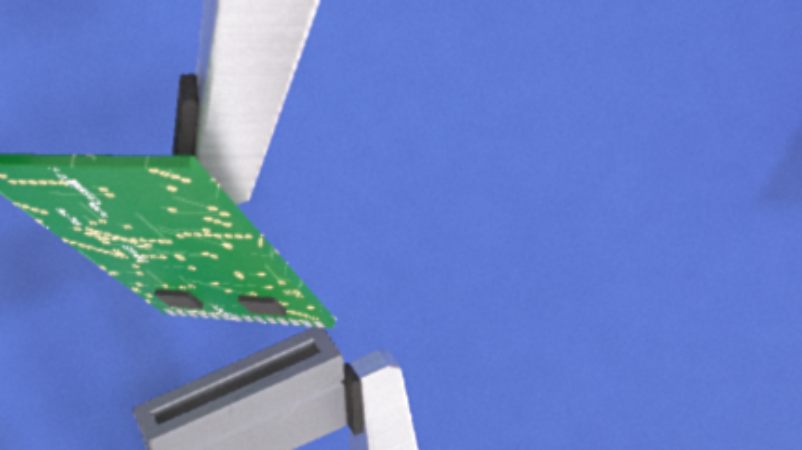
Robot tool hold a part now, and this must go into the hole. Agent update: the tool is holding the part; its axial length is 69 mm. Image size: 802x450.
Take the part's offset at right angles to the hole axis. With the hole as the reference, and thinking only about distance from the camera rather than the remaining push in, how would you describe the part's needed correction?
Closer to the camera
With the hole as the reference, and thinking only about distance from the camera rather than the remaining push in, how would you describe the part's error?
Further from the camera than the target
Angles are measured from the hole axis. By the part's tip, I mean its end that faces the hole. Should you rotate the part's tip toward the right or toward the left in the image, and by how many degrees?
Toward the left, 14°
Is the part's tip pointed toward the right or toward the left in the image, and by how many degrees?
Toward the right, 14°
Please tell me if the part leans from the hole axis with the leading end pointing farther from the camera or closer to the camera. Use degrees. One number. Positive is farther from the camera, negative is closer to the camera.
19
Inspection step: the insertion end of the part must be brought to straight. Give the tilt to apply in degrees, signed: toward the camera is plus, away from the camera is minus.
19°
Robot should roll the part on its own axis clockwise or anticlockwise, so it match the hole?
anticlockwise
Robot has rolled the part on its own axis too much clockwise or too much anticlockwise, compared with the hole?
clockwise
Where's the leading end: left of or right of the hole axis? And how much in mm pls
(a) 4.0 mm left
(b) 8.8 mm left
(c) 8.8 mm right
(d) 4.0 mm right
d
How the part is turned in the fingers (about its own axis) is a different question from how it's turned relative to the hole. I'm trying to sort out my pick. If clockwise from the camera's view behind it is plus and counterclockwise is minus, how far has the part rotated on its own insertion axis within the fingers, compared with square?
12°
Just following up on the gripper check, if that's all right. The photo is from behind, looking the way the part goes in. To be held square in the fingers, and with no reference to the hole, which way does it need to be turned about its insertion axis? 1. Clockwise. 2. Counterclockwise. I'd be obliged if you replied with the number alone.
2
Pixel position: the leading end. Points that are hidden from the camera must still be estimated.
(247, 316)
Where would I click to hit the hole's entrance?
(235, 381)
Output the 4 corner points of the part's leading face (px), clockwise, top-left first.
(165, 305), (336, 319), (334, 328), (164, 314)
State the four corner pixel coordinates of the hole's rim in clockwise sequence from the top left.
(152, 412), (313, 340), (320, 351), (158, 423)
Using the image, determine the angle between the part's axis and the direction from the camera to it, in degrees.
23
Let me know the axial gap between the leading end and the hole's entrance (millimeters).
13.0
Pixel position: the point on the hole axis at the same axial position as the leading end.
(226, 337)
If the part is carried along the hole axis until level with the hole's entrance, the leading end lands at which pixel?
(255, 361)
